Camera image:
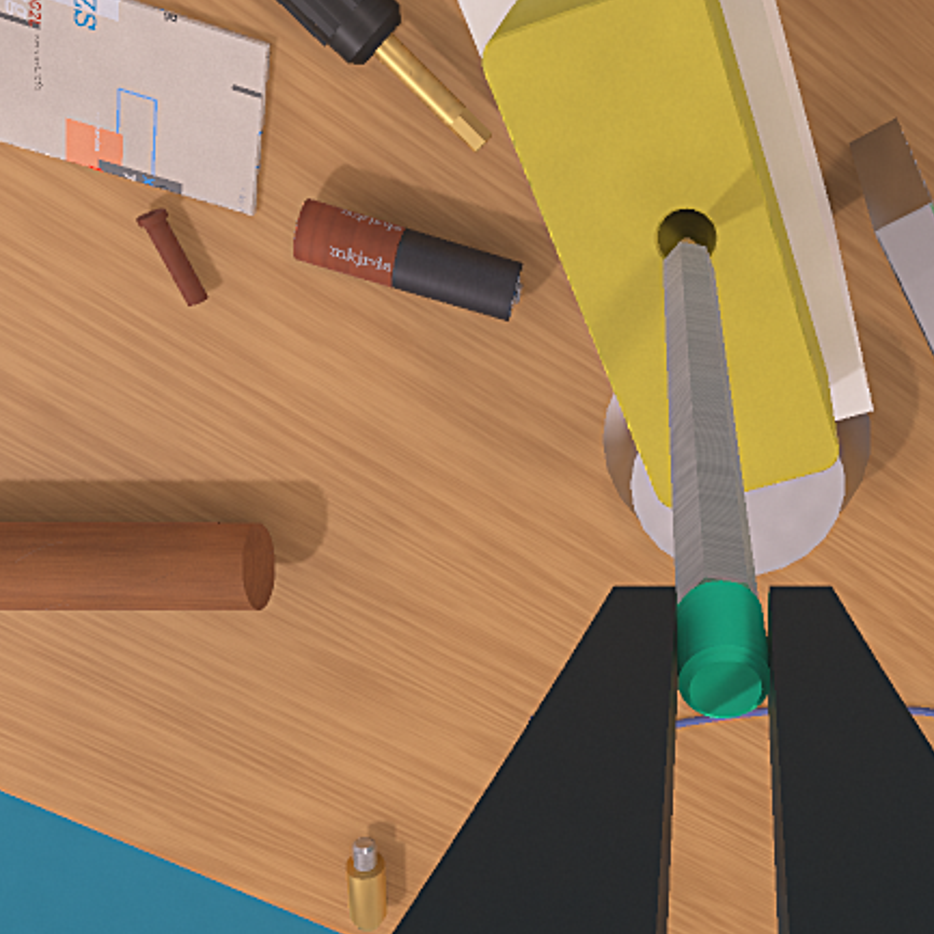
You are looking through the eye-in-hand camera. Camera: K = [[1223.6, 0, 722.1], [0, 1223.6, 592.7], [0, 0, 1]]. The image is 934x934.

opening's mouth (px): (687, 239)
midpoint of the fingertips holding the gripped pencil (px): (722, 624)
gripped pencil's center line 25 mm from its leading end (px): (691, 292)
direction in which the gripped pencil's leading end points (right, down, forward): [-0.05, -0.57, 0.82]
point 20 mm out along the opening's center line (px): (684, 283)
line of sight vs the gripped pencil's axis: 19 degrees
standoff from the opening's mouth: 0.2 mm
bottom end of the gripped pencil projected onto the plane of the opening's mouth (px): (686, 238)

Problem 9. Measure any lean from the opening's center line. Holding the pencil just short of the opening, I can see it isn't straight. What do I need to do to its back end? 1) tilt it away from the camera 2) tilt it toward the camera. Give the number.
1

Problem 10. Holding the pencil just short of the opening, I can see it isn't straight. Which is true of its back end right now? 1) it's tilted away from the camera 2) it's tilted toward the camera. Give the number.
2
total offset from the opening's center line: 0.1 mm
